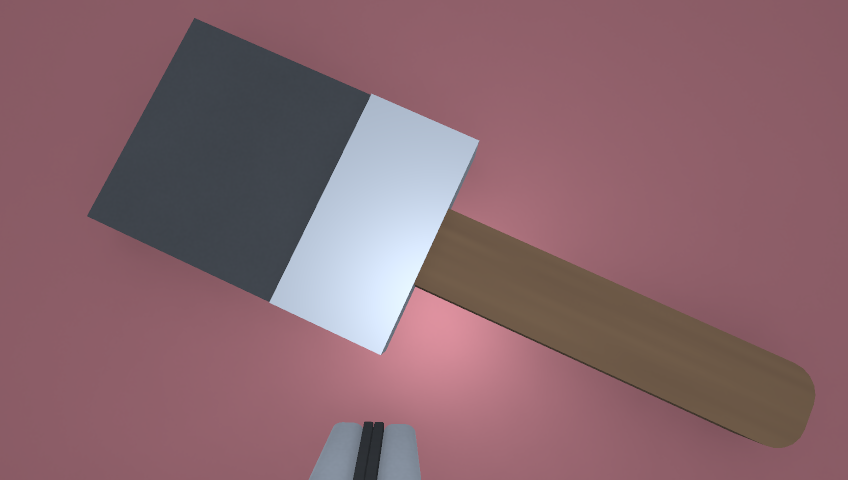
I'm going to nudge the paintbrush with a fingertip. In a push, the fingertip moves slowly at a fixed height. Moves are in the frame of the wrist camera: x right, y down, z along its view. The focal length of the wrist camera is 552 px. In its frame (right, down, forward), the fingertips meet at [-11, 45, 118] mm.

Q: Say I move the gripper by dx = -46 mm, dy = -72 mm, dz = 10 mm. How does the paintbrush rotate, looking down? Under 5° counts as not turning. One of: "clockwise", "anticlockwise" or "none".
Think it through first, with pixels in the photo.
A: The push goes from [374, 449] to [179, 124].
In the photo, it goes mostly up.
The center of mass is at [399, 234].
The push's line passes left of the center of mass.
Pushing up, left of the center of mass, turns it clockwise.
Answer: clockwise
